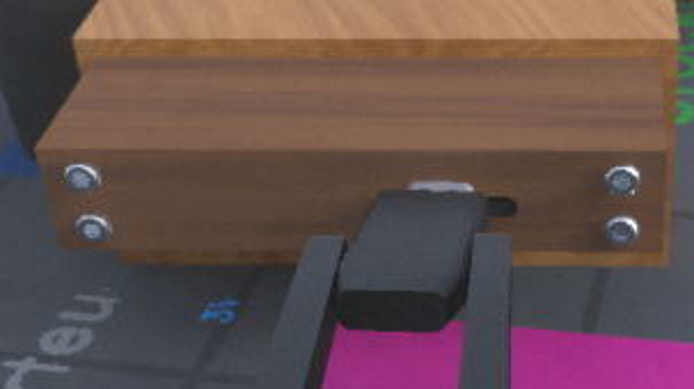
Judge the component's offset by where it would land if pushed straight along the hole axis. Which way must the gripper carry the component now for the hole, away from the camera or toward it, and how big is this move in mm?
Away from the camera, 1.8 mm.
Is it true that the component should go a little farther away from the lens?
Yes
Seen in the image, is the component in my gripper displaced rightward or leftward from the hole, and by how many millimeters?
Leftward, 5.5 mm
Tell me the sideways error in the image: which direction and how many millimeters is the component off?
Left, 5.5 mm
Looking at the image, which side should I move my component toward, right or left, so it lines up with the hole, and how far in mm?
Right, 5.5 mm
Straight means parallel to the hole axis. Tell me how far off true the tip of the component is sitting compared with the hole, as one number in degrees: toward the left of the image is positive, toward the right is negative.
-5°
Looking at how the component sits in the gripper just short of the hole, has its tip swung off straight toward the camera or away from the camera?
Its tip has swung 9° away from the camera.
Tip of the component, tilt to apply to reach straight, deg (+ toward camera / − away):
9°
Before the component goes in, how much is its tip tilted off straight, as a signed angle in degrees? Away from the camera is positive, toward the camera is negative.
+9°
